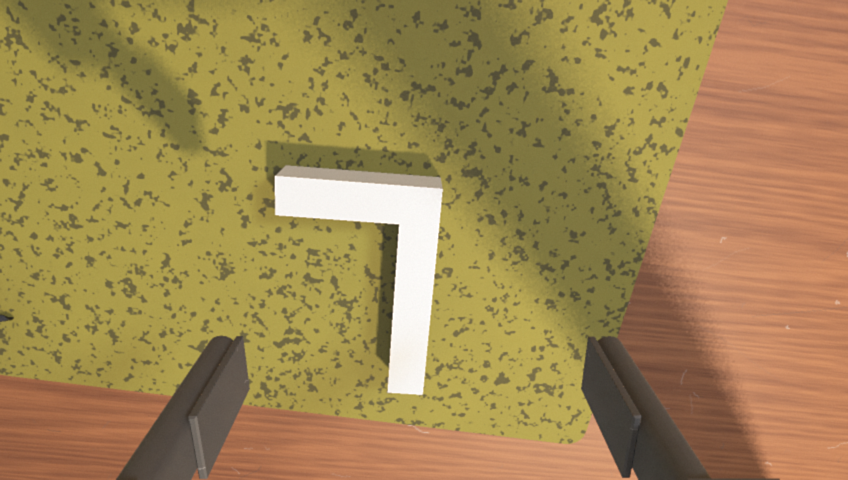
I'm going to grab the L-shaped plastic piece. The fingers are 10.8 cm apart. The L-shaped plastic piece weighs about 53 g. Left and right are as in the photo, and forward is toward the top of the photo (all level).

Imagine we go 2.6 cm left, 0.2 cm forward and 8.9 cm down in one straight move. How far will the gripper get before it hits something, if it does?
All the way
